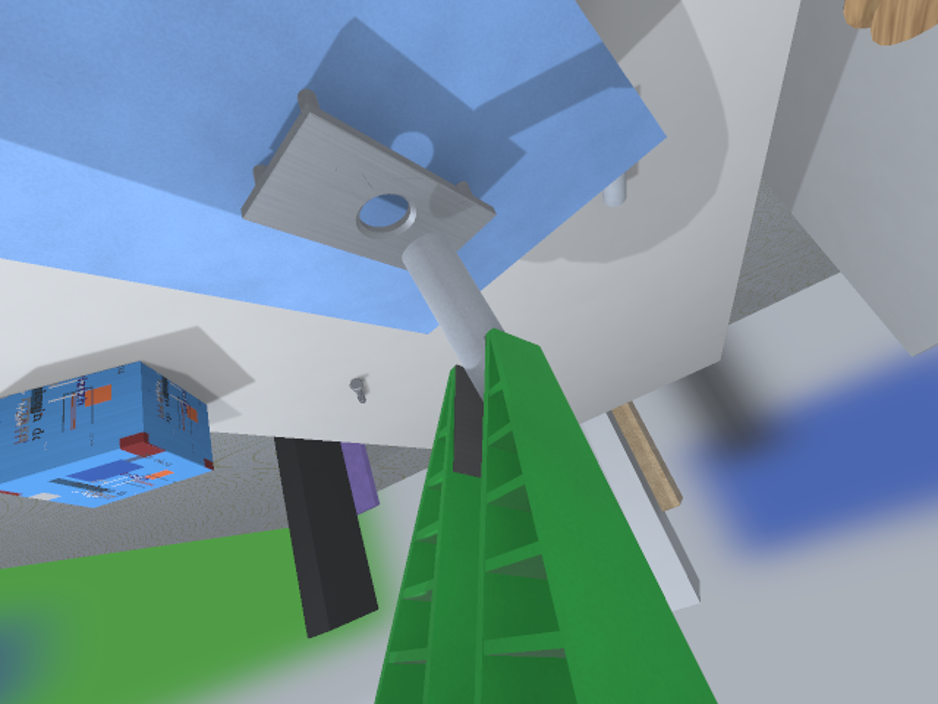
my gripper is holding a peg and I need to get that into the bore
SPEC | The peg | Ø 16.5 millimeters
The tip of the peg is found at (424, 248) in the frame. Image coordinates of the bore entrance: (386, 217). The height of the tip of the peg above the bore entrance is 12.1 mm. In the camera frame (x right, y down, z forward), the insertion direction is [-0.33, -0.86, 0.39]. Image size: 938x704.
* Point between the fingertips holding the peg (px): (493, 358)
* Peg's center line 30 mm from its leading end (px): (469, 324)
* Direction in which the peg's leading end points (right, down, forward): [-0.49, -0.84, 0.22]
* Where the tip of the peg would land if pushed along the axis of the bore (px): (414, 221)
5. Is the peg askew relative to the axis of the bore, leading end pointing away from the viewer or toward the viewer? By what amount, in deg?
Toward, 10°
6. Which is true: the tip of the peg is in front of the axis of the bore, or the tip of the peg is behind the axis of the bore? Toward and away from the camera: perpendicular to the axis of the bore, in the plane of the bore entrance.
Behind
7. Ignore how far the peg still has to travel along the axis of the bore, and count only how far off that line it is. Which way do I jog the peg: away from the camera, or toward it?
toward
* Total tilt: 13°
